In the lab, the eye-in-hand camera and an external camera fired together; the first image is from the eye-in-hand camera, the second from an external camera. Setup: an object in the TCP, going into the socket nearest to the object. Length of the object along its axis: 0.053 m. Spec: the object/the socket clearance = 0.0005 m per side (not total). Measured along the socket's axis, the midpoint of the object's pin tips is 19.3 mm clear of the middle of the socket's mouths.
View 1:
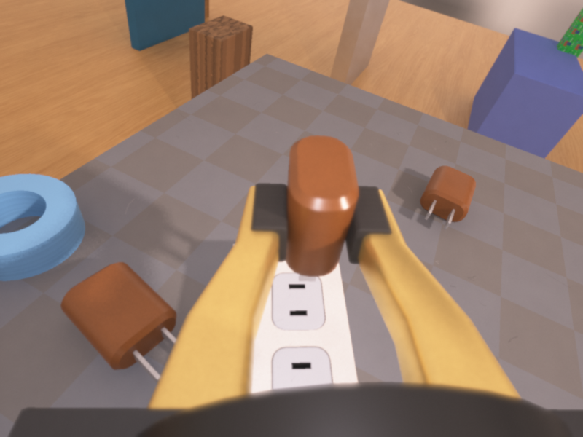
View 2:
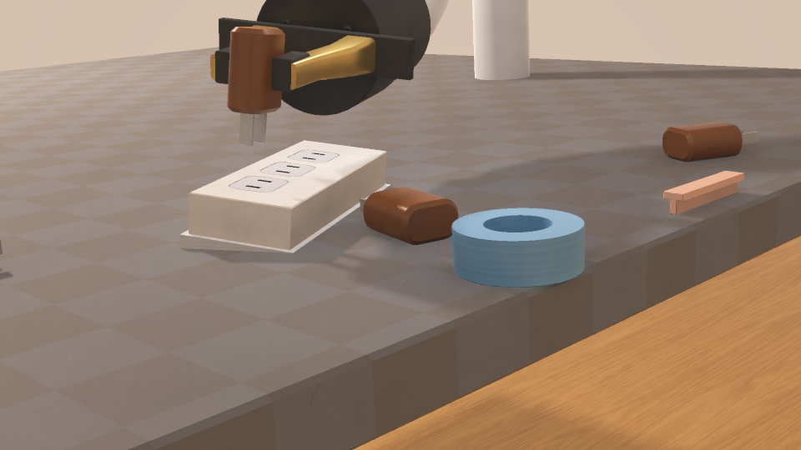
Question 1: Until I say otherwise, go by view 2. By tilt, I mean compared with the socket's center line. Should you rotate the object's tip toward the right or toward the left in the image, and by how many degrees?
Toward the right, 2°
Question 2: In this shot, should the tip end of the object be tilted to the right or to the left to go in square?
It should be tilted to the right.
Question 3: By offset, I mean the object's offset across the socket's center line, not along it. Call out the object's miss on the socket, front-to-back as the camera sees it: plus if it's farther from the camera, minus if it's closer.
-2.4 mm
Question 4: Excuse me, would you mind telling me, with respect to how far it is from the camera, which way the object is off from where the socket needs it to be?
Too near the camera
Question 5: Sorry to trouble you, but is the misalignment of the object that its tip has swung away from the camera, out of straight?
No
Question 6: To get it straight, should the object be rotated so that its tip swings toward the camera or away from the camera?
Away from the camera
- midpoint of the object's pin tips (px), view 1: [306, 265]
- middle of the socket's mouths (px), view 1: [297, 299]
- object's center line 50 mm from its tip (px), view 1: [322, 172]
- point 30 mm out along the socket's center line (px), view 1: [303, 256]
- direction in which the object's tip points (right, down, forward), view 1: [-0.06, 0.63, 0.77]
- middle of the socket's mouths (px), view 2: [259, 183]
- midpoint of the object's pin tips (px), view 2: [252, 144]
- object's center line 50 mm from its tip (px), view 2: [258, 34]
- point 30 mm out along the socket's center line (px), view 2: [260, 120]
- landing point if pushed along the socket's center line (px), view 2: [251, 184]
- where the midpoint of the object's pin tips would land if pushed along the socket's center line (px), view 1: [302, 291]
